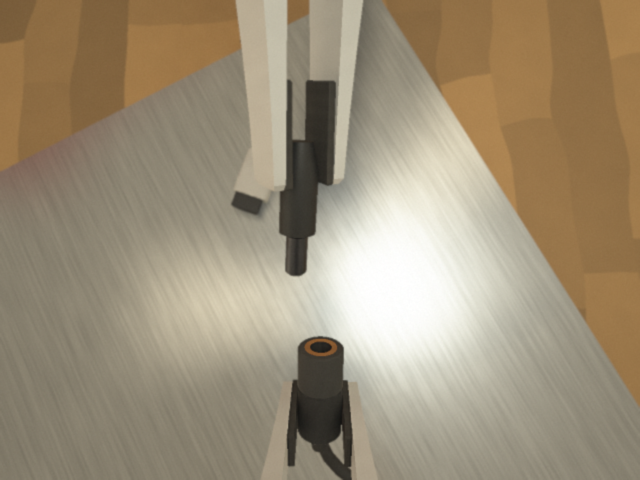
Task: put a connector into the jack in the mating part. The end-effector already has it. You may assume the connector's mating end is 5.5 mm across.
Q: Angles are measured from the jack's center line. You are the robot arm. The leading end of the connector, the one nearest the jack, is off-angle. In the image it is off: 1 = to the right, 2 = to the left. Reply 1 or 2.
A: 2
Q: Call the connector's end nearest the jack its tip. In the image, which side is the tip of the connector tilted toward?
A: Left
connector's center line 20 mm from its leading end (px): (298, 196)
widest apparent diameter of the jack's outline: 22 px
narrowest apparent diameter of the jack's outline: 12 px
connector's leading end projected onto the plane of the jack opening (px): (296, 356)
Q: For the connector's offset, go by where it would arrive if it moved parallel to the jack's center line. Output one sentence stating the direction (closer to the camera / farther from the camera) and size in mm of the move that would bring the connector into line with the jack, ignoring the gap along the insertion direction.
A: Move it 4.9 mm farther from the camera.
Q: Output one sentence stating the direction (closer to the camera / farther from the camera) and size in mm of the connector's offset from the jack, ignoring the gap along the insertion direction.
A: The connector is 4.9 mm closer to the camera.
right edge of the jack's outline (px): (331, 347)
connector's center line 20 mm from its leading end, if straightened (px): (295, 195)
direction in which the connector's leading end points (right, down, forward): [-0.05, 0.95, 0.32]
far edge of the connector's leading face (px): (295, 270)
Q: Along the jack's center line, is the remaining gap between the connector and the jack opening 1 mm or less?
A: no
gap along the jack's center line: 24.0 mm
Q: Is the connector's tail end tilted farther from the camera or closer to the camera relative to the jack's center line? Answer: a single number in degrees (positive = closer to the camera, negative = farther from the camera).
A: 2
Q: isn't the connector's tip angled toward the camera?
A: no
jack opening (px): (320, 347)
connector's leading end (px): (295, 273)
